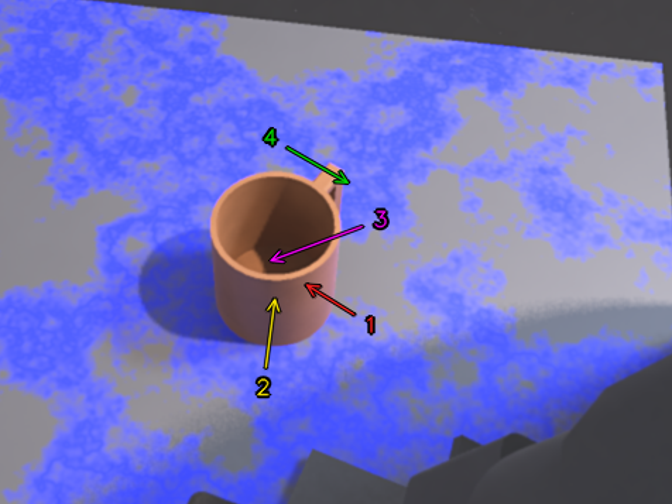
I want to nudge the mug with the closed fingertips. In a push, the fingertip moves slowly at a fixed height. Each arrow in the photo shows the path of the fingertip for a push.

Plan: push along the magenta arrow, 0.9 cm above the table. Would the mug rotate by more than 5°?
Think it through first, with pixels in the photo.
The push goes from (362, 226) to (271, 260).
In the photo, it goes mostly left.
The center of mass is at (280, 259). Projected to the push's height, it's at (280, 281).
The push's line passes above the center of mass.
Pushing left, above the center of mass, turns it counterclockwise.
Answer: Yes
